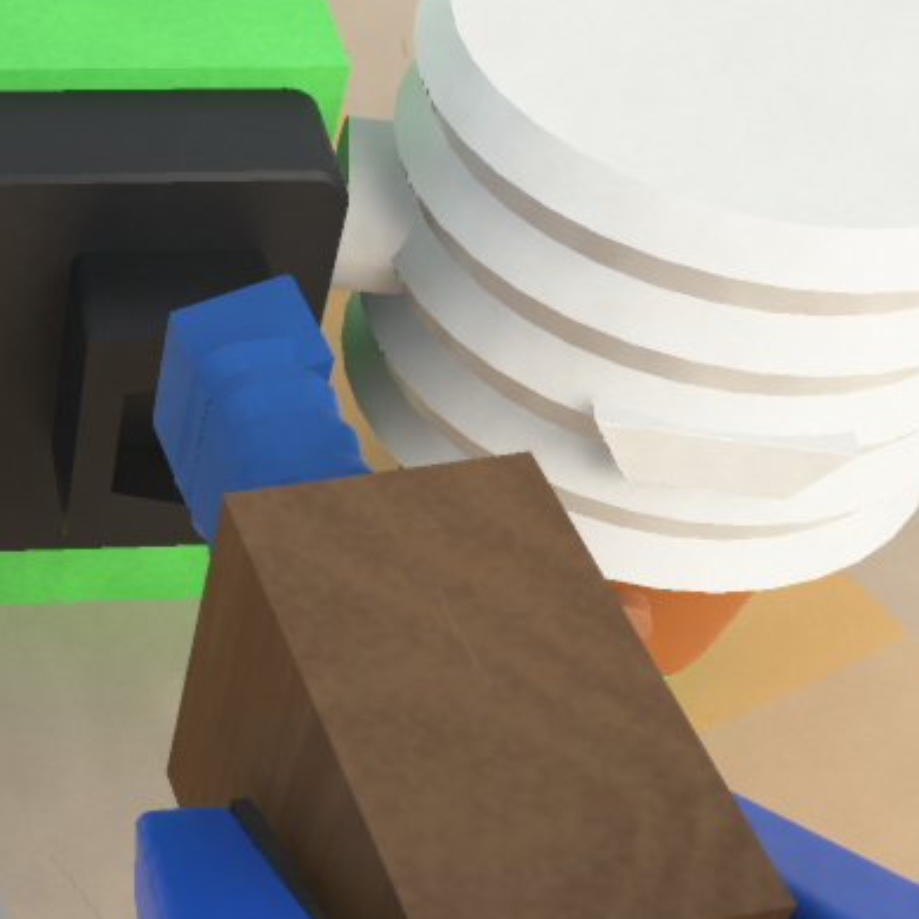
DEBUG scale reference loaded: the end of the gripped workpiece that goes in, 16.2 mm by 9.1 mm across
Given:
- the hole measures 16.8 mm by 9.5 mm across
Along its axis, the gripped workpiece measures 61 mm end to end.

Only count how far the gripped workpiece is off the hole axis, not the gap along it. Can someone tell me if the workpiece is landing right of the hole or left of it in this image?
It's landing right of it.
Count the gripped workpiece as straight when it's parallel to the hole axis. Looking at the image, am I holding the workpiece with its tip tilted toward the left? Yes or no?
Yes
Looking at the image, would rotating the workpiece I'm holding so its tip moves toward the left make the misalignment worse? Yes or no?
Yes
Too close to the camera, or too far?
Too close.
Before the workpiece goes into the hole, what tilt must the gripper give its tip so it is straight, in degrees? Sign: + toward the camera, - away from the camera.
-3°
